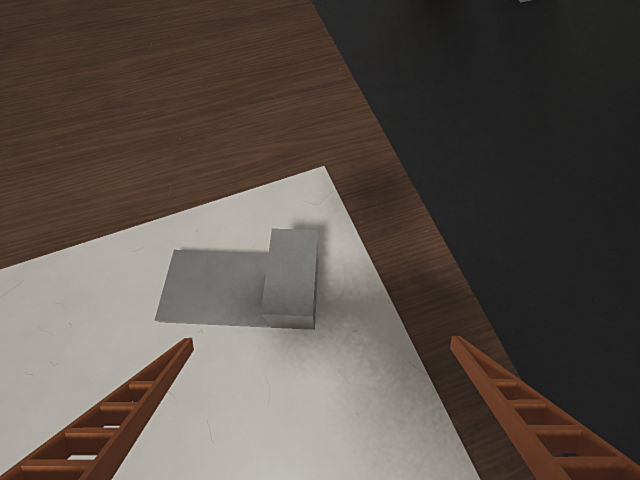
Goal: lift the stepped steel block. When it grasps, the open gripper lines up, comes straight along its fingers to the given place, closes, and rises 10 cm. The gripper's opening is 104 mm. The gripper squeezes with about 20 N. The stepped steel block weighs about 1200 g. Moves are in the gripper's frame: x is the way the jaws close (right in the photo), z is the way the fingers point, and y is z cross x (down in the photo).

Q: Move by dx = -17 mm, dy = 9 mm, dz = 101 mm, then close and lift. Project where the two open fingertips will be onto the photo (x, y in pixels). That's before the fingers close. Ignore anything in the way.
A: (227, 272) and (368, 271)

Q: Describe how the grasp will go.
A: It's held firmly, and lifts cleanly.
